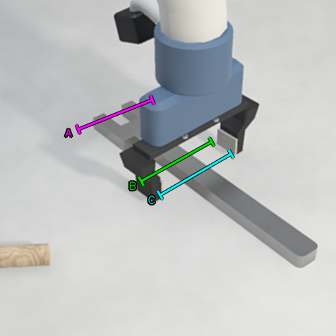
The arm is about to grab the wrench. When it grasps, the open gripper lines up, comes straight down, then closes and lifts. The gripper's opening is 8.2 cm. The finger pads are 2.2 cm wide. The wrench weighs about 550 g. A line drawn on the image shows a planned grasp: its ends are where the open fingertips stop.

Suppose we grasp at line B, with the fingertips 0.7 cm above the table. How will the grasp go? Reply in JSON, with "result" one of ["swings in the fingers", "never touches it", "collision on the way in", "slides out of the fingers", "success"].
{"result": "success"}
